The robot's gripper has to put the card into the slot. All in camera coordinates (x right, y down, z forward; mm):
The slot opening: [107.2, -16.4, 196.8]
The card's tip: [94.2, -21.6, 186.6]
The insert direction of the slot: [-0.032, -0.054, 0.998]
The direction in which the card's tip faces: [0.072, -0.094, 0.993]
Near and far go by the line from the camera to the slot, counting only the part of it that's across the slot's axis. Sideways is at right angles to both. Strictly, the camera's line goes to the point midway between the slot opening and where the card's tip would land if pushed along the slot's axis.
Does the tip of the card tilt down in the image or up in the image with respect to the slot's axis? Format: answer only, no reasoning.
up

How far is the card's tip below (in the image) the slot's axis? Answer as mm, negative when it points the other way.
-7

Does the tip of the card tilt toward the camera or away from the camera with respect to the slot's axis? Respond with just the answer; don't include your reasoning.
away

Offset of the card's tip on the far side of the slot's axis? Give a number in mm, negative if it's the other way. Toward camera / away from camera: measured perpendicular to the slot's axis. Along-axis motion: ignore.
-13
